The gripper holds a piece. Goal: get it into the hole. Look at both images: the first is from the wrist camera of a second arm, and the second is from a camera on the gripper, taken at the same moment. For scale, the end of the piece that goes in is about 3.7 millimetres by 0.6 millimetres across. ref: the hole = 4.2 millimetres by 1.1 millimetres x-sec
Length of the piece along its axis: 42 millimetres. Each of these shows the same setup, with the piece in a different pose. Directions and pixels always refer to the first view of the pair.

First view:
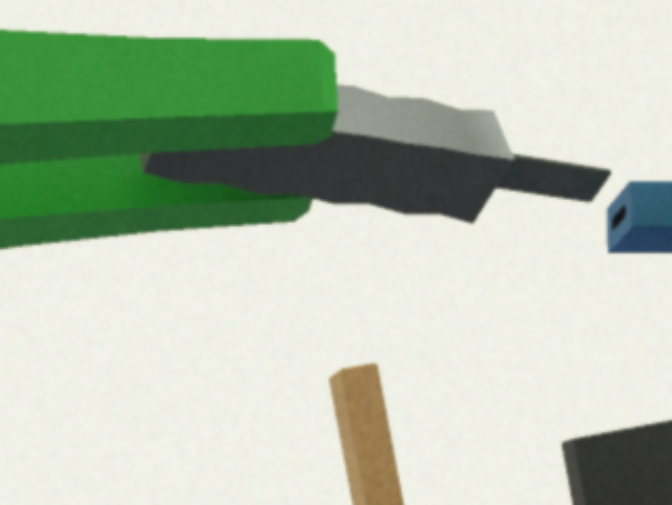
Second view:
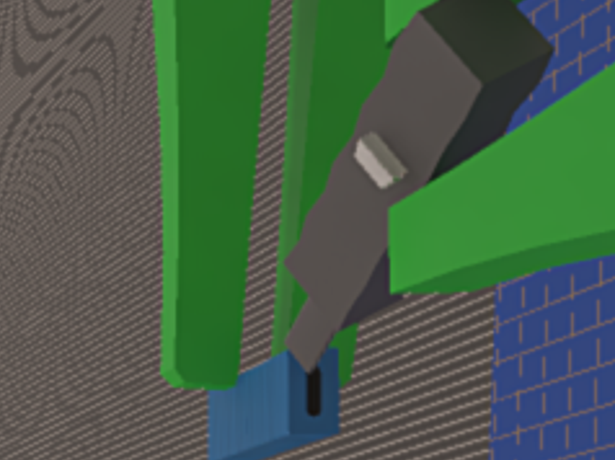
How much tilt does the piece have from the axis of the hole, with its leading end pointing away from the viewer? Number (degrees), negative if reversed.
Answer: 20

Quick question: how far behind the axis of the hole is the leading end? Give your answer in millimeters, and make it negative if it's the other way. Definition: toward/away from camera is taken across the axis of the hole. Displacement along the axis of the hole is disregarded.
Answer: -1.8

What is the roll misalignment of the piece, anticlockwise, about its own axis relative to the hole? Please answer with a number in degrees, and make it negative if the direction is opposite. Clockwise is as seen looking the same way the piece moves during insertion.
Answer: 28
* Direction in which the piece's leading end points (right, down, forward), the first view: [0.93, 0.03, 0.38]
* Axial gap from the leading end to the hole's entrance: 2.3 mm

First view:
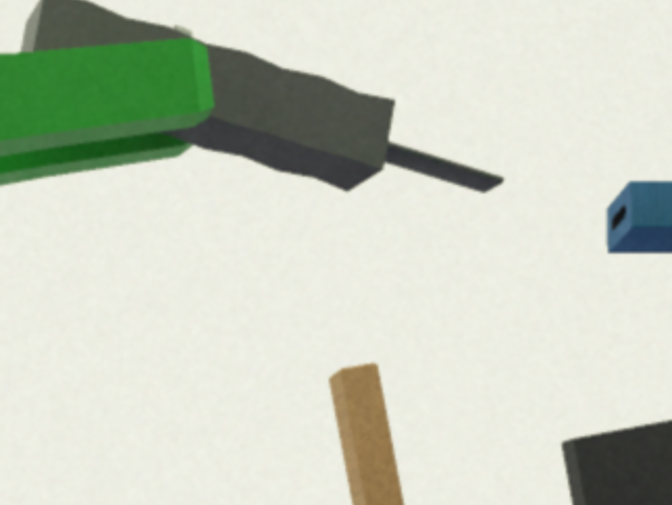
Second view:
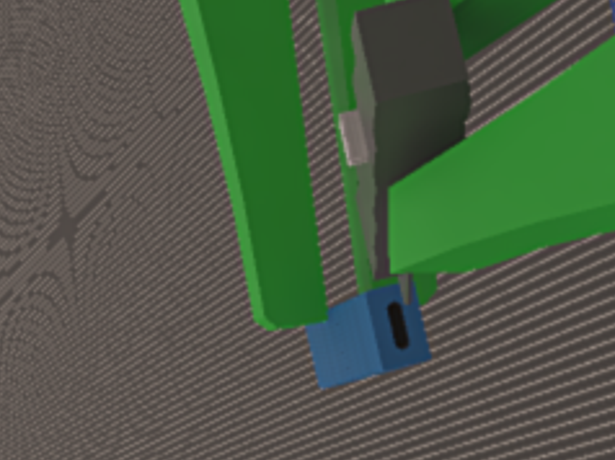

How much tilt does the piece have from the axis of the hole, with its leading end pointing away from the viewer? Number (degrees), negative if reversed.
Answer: 14

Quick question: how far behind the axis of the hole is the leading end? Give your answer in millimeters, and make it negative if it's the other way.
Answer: -2.0

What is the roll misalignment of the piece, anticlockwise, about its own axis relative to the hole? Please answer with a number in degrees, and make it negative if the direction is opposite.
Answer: -3
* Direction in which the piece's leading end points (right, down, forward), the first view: [0.93, 0.18, 0.31]
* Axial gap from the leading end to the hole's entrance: 11.7 mm
